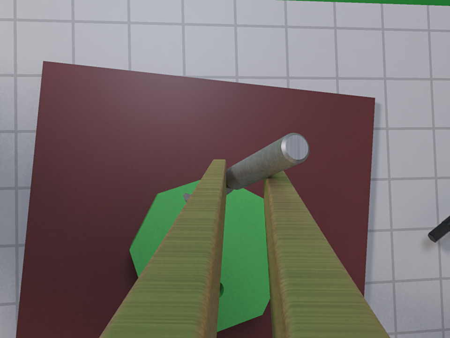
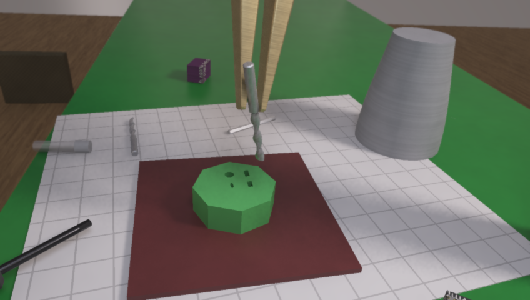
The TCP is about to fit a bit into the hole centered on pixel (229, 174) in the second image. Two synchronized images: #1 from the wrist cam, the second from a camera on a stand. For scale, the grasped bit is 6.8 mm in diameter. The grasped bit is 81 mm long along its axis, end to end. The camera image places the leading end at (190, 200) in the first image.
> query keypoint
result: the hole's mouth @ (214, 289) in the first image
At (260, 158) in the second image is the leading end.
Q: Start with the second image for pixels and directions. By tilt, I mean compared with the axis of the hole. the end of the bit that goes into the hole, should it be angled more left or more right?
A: left
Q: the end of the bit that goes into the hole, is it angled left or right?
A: right
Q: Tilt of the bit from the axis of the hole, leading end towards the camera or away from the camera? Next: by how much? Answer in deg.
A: 12° away
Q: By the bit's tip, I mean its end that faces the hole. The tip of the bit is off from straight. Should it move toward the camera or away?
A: toward
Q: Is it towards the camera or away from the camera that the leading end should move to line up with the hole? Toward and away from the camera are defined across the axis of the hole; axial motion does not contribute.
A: Away
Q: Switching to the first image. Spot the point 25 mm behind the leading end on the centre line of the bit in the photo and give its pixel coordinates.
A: (212, 189)
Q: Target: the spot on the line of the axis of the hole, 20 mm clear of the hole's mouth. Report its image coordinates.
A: (221, 299)
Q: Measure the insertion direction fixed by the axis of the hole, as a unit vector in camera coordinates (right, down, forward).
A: [-0.16, 0.05, 0.99]
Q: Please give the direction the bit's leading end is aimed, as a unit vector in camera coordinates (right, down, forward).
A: [-0.35, 0.20, 0.92]
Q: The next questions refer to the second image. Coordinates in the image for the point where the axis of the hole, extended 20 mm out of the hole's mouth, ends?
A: (229, 154)
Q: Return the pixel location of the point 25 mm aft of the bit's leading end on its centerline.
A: (256, 133)
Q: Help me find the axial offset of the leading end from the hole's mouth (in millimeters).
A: 38.7
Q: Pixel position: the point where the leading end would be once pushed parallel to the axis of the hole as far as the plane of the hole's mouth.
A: (257, 199)
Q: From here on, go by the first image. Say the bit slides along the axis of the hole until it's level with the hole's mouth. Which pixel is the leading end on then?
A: (182, 199)
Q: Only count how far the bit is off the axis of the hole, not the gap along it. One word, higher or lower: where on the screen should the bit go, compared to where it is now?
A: lower
